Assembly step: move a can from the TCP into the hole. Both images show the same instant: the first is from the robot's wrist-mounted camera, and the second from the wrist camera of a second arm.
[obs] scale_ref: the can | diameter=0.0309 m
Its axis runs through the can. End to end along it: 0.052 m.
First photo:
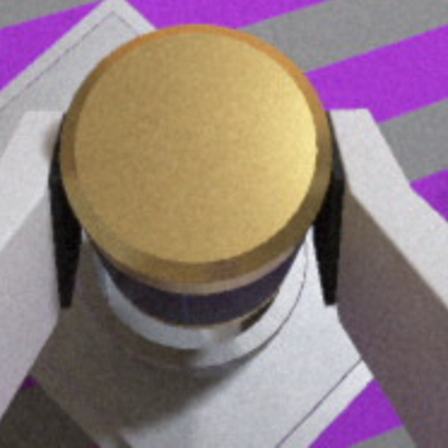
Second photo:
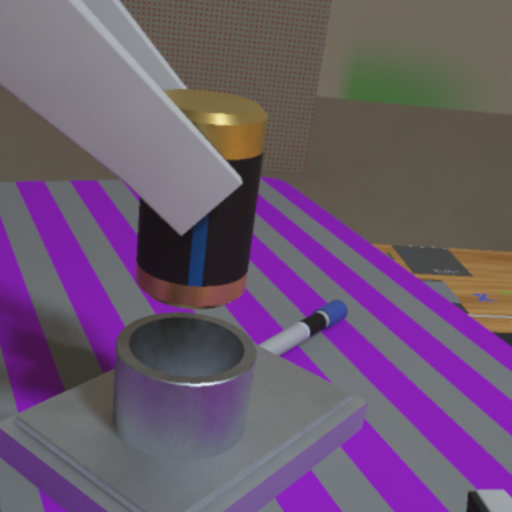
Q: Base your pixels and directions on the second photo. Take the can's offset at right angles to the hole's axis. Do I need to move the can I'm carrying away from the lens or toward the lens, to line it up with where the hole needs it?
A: I need to move it away from the lens.

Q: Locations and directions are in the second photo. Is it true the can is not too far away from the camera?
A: Yes

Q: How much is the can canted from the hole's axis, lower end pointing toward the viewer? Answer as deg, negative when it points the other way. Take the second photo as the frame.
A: 0

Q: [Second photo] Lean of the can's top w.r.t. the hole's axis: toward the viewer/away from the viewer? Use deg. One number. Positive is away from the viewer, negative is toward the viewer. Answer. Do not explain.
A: 0

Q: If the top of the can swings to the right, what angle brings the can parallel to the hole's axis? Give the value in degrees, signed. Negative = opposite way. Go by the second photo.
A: 0
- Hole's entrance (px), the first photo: (190, 254)
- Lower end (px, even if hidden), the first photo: (198, 236)
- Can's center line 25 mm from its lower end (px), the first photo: (197, 199)
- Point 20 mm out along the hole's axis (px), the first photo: (189, 231)
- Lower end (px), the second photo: (190, 287)
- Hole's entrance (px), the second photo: (187, 345)
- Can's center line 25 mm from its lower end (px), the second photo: (198, 202)
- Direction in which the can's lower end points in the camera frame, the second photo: [-0.12, 0.88, 0.46]
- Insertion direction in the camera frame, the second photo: [-0.12, 0.88, 0.46]
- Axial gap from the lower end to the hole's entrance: 19.8 mm
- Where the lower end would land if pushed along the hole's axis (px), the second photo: (184, 347)
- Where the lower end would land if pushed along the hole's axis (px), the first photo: (198, 258)
